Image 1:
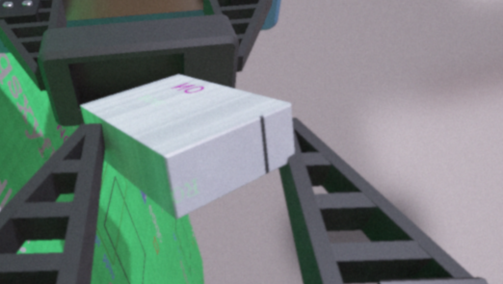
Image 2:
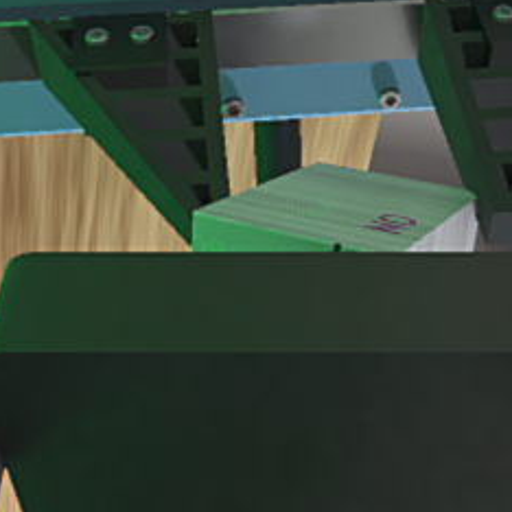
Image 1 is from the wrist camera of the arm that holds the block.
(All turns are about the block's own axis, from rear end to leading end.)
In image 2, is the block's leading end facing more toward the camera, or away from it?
Toward
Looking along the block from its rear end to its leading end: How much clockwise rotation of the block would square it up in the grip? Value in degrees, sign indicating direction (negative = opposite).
9
